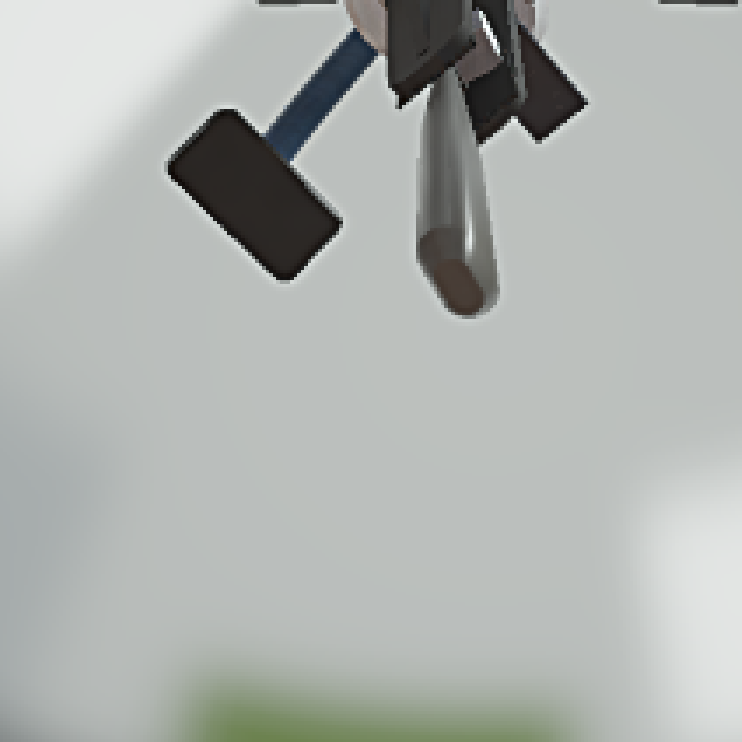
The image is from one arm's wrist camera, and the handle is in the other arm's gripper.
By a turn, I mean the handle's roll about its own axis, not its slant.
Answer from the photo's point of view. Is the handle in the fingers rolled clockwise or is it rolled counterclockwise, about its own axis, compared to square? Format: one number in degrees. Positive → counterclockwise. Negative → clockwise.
-13
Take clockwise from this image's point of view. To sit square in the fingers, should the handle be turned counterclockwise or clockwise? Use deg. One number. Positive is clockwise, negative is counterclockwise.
-13
